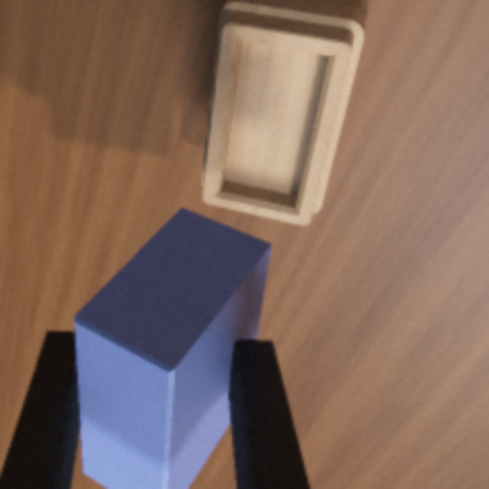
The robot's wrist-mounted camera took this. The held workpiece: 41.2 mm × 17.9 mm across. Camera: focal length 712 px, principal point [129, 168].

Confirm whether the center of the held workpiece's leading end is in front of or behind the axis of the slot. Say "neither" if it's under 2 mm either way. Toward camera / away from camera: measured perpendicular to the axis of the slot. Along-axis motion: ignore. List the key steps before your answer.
Leading end at [218, 304], slot at [268, 132]
Gap along the axis ≈ 47.5 mm
Pushed straight in, it lands at [260, 168]
Its miss has a component of 37.3 px away from the viewer
Scale that way ≈ 3.44 px/mm
Offset = 37.3 / 3.44 = 10.8 mm
Answer: Behind

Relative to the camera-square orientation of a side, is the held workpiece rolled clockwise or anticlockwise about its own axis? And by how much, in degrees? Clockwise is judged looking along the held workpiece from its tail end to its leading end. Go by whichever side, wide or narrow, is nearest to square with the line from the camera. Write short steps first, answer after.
Across its leading end, its midline runs from [181, 287] to [257, 323]
Square to the camera, that would run from [184, 277] to [252, 332]
So it's rolled about 22° anticlockwise
Answer: Anticlockwise, 22 deg

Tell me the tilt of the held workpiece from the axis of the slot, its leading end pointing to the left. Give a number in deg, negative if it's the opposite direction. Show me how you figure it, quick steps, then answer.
Leading end at [218, 304]
30 mm back along its center line: [132, 414]
If it were straight, that would be at [178, 435]
The difference has a component of 50.3 px to the left
At about 6.17 px/mm, that's 50.3 / 6.17 = 8.2 mm
Its tail end leans asin(8.2 / 30) = 16° that way, so its leading end points to the right
Answer: -16

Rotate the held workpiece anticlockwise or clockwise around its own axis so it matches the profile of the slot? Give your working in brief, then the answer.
Across its leading end, its midline runs from [181, 287] to [257, 323]
Matched to the slot, that would run from [181, 286] to [257, 324]
So it's rolled about 2° anticlockwise
Answer: Clockwise

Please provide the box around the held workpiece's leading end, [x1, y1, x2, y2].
[177, 209, 270, 390]

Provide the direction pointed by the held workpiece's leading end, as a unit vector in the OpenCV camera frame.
[0.56, -0.48, 0.68]

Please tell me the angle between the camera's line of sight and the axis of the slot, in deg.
33 deg

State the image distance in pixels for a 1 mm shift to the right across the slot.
4.3

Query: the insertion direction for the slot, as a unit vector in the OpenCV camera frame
[0.31, -0.56, 0.77]

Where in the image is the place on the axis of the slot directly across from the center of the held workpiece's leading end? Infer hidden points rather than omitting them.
[227, 265]

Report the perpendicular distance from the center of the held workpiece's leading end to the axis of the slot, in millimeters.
10.8 mm
